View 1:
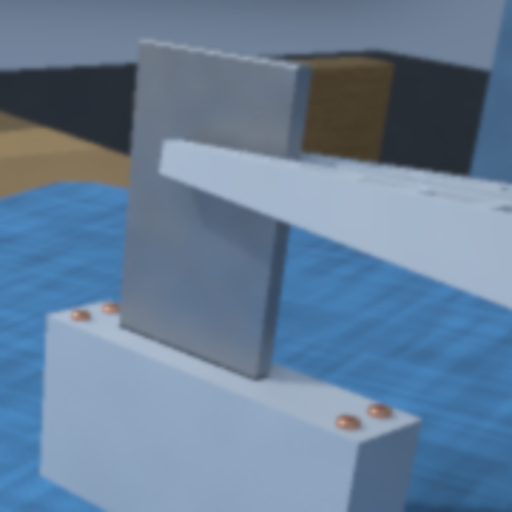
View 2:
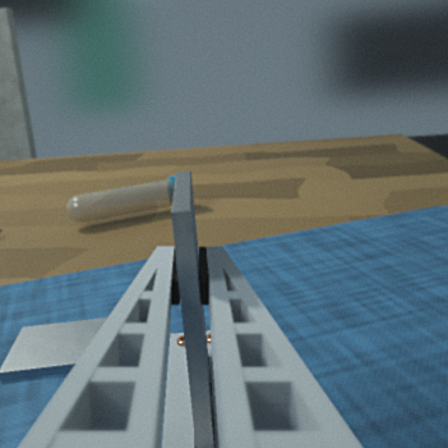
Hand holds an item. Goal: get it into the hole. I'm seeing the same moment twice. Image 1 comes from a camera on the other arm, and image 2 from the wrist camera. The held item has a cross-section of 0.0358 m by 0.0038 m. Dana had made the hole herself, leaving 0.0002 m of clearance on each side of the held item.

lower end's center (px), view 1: [190, 349]
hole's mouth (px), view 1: [190, 349]
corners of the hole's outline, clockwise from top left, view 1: [117, 326], [132, 322], [271, 376], [255, 381]
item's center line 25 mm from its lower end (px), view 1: [204, 215]
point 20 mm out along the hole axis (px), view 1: [201, 244]
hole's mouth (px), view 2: [203, 397]
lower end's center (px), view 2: [203, 396]
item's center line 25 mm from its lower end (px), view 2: [193, 302]
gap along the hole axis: 0.2 mm
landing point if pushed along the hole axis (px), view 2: [203, 397]
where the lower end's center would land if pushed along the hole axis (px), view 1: [190, 349]
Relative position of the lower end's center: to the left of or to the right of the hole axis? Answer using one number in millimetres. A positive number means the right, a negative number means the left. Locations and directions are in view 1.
0.0
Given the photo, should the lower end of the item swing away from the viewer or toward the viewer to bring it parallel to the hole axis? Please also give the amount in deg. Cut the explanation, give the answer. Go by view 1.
0 degrees
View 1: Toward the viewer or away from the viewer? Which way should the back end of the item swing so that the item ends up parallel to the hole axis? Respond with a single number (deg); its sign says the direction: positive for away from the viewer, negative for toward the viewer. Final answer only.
0
